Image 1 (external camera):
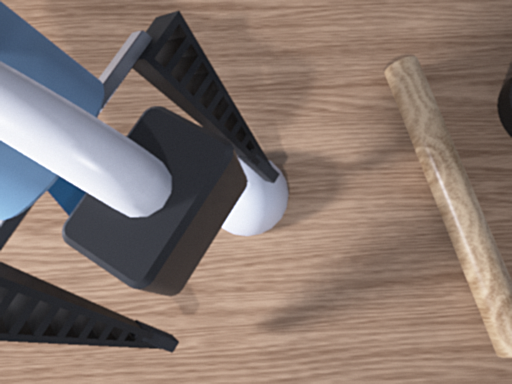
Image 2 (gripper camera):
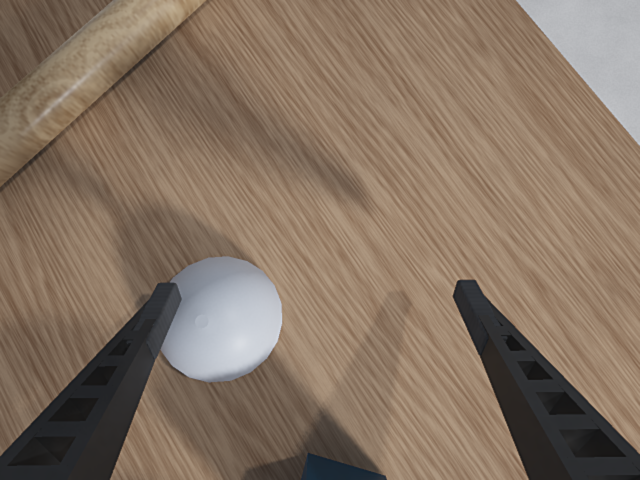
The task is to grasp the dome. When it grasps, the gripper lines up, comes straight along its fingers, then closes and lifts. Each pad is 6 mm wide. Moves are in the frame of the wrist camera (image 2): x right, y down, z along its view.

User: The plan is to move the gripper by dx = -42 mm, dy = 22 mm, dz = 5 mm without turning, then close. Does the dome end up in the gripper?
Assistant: No.

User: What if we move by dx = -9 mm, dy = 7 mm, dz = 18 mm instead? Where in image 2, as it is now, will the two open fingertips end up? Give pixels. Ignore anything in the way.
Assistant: (175, 302) and (415, 299)

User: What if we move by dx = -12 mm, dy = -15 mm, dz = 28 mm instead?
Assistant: (178, 249) and (404, 247)

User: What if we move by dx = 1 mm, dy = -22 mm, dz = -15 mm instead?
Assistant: (163, 230) and (473, 227)

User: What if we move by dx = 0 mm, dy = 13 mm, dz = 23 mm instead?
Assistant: (202, 312) and (434, 309)

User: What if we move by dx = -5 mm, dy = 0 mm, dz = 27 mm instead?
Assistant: (192, 282) and (418, 279)

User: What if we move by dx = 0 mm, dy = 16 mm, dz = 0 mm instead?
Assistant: (179, 334) and (454, 331)
